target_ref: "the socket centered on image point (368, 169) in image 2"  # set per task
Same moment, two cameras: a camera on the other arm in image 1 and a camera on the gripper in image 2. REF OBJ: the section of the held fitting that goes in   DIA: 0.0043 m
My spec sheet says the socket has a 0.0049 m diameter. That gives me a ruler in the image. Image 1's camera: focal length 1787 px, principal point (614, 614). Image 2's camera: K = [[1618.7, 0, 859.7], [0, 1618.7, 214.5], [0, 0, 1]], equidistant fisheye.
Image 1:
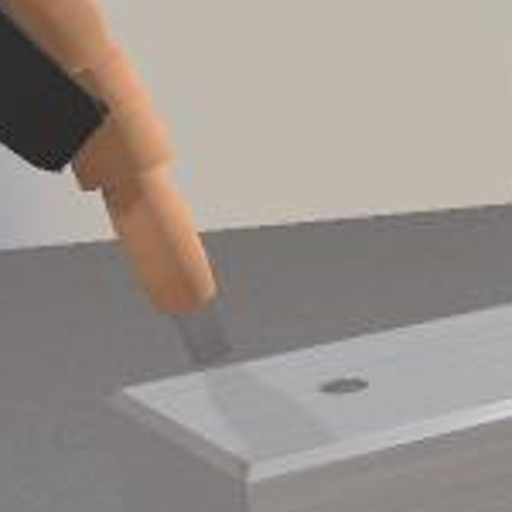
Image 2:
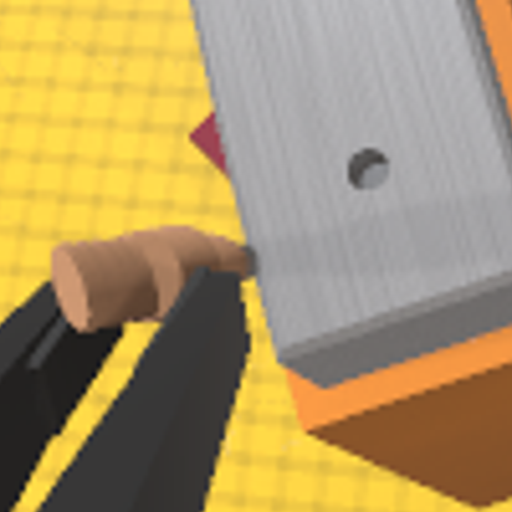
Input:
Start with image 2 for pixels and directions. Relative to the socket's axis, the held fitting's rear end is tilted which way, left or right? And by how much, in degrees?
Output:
0 degrees

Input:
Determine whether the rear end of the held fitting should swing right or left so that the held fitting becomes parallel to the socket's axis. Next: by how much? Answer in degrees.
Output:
0 degrees

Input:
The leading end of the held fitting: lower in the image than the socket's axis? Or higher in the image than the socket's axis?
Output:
Lower

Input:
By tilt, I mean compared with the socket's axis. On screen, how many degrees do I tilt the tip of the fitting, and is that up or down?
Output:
16°, down

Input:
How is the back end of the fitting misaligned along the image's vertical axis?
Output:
Tilted down
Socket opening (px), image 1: (342, 386)
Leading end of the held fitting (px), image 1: (213, 356)
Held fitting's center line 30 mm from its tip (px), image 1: (78, 64)
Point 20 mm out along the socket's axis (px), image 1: (317, 172)
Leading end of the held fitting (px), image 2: (242, 262)
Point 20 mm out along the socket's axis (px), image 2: (321, 113)
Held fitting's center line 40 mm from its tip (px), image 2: (96, 283)
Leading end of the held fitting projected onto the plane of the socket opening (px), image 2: (244, 264)
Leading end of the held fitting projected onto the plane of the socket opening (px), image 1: (214, 363)
